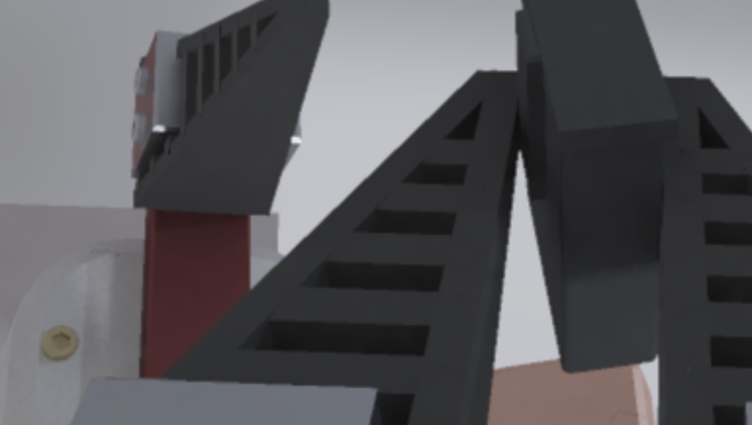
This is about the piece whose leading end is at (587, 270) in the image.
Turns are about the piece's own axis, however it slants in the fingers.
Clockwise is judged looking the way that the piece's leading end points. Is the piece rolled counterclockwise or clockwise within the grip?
counterclockwise
